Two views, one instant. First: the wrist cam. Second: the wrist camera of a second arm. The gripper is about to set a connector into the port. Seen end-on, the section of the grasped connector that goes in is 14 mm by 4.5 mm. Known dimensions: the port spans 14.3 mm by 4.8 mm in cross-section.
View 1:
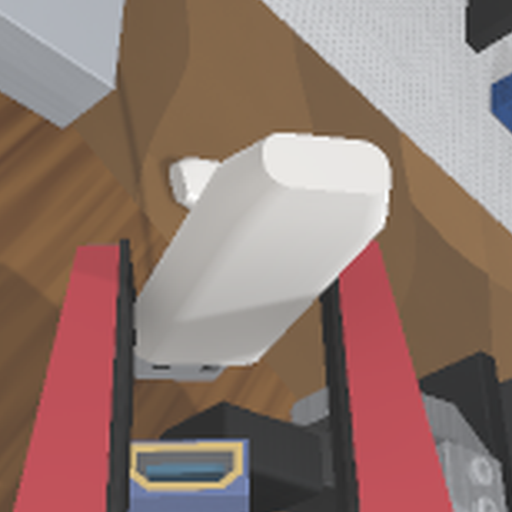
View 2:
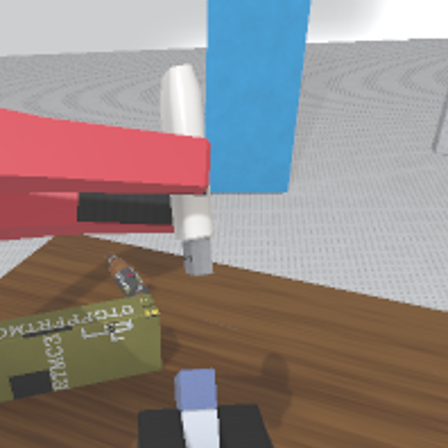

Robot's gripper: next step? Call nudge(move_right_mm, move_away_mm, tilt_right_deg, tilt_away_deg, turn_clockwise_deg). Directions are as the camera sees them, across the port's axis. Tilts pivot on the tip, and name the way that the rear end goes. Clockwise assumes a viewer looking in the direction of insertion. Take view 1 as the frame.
nudge(0.0, -3.0, -19, 7, 6)
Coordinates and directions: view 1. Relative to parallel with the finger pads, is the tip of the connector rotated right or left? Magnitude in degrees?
Left, 20°
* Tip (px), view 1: [173, 363]
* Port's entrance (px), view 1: [185, 466]
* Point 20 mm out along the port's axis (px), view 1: [178, 406]
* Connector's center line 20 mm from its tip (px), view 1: [225, 296]
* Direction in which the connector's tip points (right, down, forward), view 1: [-0.32, 0.38, 0.87]
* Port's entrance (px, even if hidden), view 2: [193, 372]
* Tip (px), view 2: [198, 273]
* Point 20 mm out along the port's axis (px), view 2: [188, 296]
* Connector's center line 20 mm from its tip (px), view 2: [189, 193]
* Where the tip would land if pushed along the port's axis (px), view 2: [204, 371]
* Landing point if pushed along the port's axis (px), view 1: [183, 447]
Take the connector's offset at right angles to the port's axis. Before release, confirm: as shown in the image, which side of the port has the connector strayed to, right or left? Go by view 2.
Right
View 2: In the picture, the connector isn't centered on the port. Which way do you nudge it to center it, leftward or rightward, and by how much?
Leftward, 2.9 mm
